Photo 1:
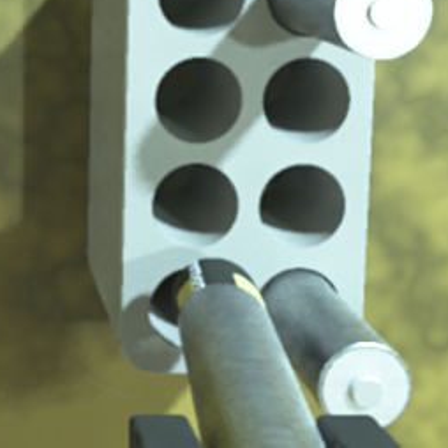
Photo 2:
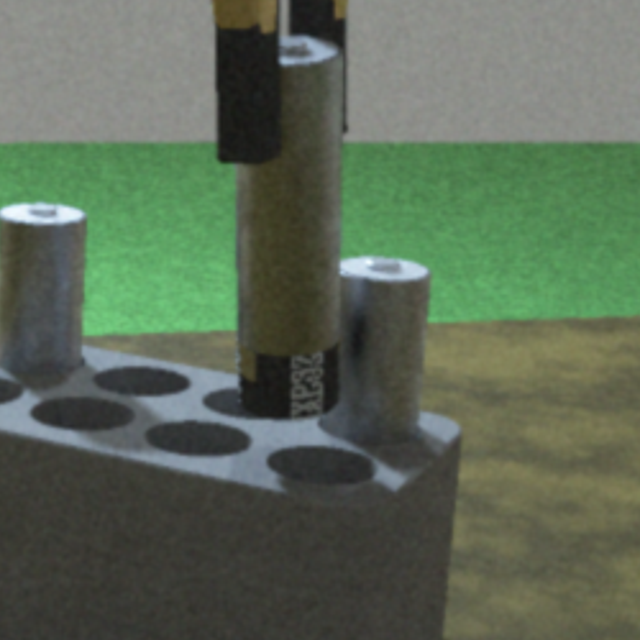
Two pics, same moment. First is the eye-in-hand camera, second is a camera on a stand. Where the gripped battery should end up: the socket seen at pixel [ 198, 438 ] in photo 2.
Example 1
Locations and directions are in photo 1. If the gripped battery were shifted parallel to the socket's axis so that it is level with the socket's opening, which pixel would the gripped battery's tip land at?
[200, 275]
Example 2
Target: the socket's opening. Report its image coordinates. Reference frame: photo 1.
[195, 205]
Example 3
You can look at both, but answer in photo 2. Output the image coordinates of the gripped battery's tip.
[288, 399]
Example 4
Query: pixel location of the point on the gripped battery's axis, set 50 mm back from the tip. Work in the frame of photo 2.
[288, 135]
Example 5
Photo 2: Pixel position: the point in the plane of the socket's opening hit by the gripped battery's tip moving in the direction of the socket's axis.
[284, 453]
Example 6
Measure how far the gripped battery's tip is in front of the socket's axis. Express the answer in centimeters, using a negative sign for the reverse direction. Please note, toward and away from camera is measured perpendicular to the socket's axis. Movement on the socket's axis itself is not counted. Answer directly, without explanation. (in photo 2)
0.50
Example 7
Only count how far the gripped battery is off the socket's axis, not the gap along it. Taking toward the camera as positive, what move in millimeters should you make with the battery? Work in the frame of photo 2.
-5.0 mm
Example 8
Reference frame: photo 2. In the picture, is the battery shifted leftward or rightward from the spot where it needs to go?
It's shifted rightward.
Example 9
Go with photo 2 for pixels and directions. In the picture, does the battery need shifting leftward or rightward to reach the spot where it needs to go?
It needs shifting leftward.
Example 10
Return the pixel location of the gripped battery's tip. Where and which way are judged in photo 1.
[214, 296]
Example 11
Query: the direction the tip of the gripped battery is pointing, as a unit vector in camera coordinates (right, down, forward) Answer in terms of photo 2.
[0.02, 0.92, 0.39]
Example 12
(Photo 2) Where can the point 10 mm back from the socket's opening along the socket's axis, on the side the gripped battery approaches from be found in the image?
[201, 386]
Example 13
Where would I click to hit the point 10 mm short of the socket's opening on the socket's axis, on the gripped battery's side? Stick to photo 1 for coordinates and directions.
[209, 222]
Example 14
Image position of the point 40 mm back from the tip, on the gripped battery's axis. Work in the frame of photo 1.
[249, 407]
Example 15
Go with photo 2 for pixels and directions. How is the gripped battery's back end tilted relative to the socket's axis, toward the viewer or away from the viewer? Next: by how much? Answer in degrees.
Toward, 9 deg
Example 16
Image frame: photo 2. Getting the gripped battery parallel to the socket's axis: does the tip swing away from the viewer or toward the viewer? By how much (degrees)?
Toward, 9 deg
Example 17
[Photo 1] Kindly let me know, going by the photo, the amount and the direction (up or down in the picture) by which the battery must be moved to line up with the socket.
Up, 16.6 mm
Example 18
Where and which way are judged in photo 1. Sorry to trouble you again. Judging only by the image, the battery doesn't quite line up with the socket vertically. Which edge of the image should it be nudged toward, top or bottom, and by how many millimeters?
Top, 16.6 mm
